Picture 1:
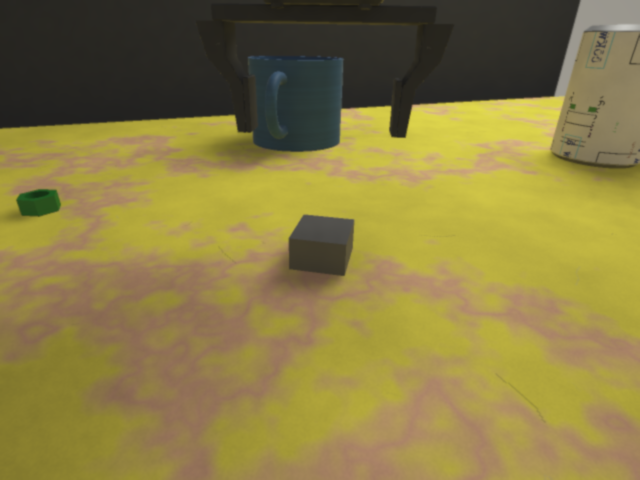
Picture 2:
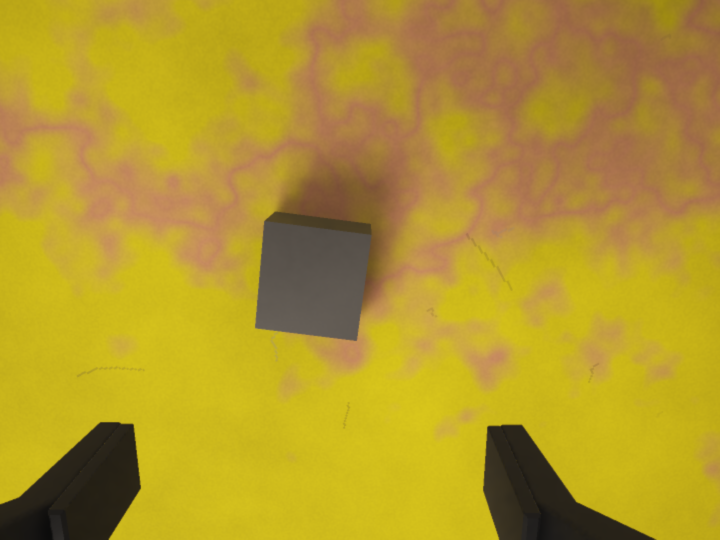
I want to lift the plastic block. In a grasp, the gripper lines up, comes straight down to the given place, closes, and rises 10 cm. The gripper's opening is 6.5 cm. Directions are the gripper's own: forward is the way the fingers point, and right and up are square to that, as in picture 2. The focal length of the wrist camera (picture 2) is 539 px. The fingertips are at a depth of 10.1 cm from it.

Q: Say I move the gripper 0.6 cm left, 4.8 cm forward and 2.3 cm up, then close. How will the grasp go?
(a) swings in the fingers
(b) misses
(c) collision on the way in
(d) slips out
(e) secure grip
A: e
